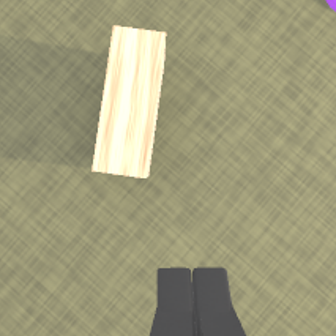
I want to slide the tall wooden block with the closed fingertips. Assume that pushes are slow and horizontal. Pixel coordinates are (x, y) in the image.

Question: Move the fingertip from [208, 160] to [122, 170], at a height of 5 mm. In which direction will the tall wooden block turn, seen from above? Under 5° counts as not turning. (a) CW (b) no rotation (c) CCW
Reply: a
